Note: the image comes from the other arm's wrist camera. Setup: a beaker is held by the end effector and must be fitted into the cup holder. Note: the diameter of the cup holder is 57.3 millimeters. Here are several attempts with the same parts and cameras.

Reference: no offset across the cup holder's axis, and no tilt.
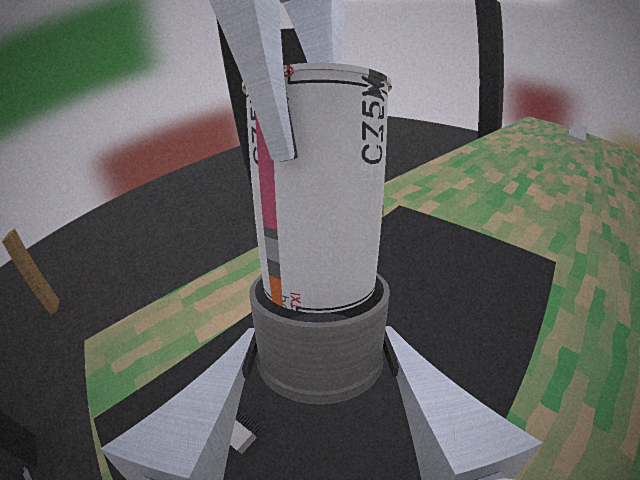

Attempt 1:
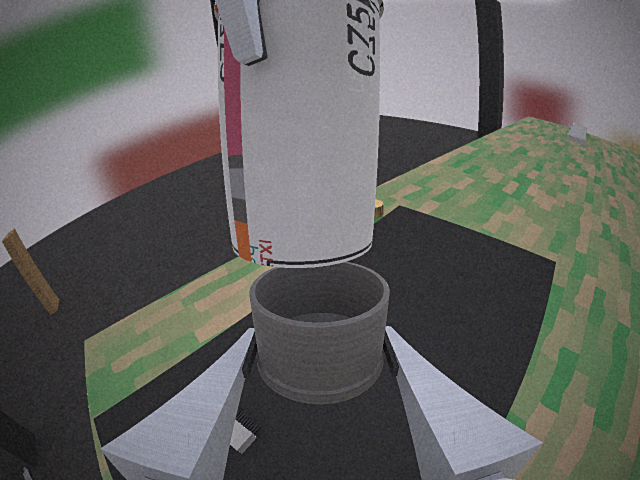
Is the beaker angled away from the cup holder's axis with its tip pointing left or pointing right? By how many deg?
0°
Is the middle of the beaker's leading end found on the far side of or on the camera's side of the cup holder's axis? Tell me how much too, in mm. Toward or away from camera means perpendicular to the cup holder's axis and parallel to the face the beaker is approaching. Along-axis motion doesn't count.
16.6 mm to the camera's side
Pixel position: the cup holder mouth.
(319, 285)
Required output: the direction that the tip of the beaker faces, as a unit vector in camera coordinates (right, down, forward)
[0.01, 0.95, 0.32]

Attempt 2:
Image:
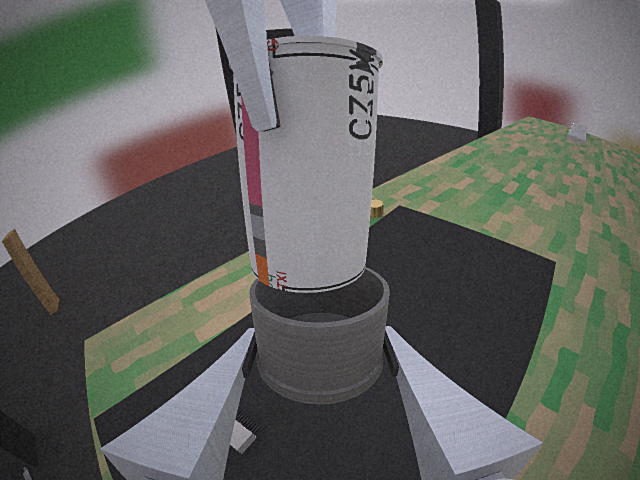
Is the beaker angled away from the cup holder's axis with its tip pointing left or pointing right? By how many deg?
0°
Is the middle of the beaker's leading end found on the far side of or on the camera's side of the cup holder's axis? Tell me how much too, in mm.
1.1 mm to the far side
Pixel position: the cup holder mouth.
(319, 285)
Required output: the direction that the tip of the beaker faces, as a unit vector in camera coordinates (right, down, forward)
[0.00, 0.93, 0.37]

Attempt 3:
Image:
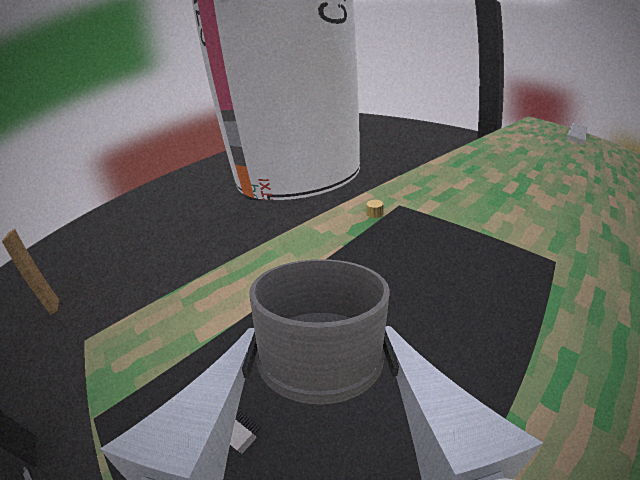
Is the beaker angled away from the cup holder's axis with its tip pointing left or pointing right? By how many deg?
6° right
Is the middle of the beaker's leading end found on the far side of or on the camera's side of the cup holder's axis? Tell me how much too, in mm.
0.8 mm to the far side
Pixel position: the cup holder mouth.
(319, 285)
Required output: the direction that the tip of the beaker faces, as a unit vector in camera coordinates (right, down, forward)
[0.10, 0.80, 0.59]

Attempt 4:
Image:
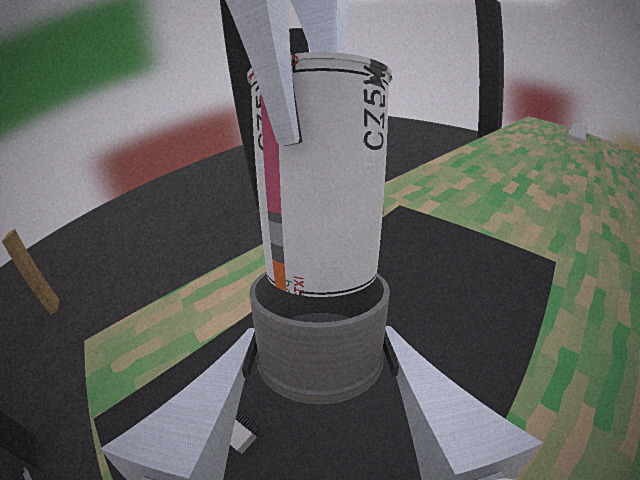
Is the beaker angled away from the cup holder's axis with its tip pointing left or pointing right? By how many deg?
0°
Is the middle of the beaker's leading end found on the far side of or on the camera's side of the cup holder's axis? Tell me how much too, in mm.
3.5 mm to the far side
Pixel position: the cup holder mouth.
(319, 285)
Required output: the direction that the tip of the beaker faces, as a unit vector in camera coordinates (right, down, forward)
[0.01, 0.95, 0.32]

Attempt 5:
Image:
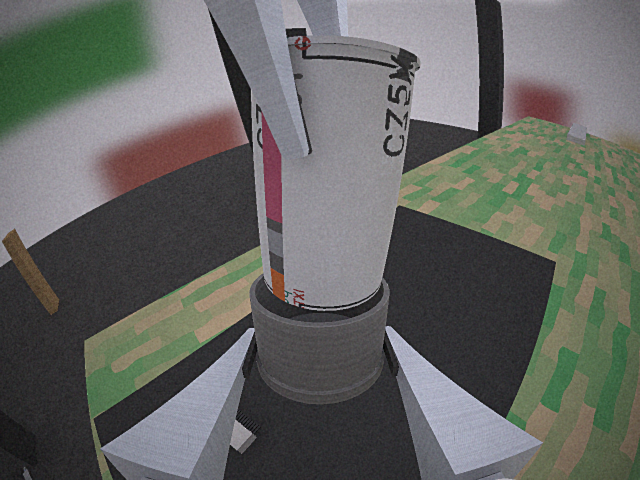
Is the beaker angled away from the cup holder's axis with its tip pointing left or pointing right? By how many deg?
3° left
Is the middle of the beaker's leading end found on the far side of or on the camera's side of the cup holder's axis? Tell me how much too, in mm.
4.5 mm to the camera's side
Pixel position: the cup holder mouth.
(319, 285)
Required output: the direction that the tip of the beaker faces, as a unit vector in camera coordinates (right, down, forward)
[-0.04, 0.89, 0.44]
